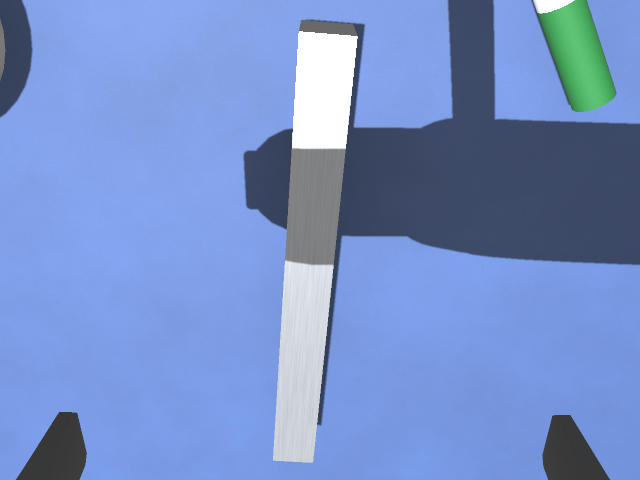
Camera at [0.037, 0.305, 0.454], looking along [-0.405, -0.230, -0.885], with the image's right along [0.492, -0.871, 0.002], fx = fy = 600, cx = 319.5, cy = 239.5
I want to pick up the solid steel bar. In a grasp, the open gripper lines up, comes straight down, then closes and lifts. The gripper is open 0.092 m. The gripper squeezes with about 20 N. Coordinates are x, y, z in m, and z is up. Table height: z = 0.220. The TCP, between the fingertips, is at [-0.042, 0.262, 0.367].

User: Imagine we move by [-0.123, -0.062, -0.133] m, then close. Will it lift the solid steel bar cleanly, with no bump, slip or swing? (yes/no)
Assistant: no
